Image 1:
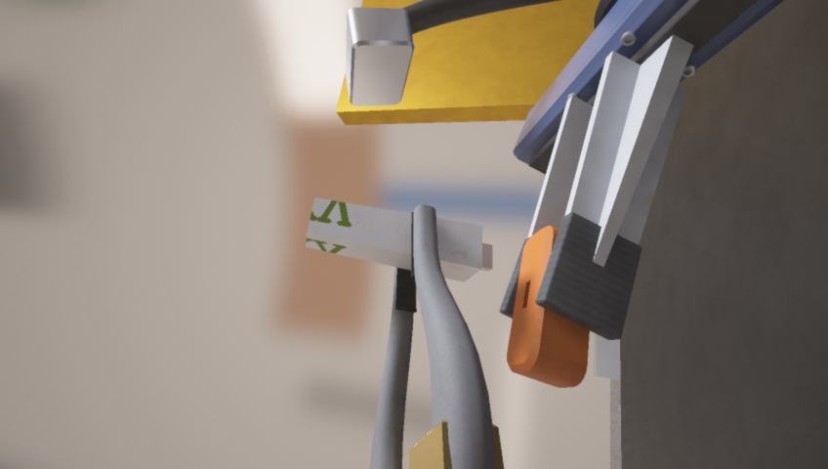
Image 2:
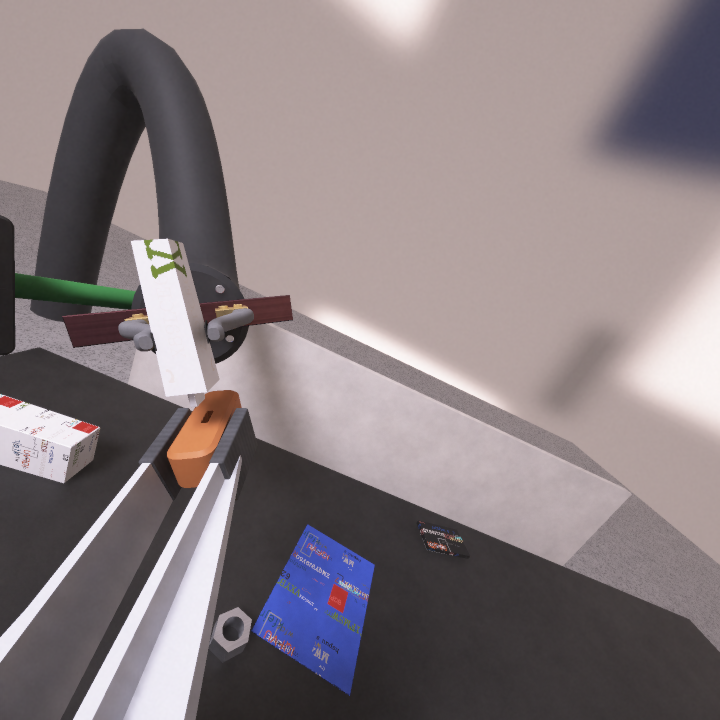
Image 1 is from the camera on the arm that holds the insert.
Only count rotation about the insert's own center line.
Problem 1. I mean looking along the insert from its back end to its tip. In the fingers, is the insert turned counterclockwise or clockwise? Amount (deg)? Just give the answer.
clockwise, 18 degrees

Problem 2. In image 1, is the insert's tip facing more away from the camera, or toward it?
away
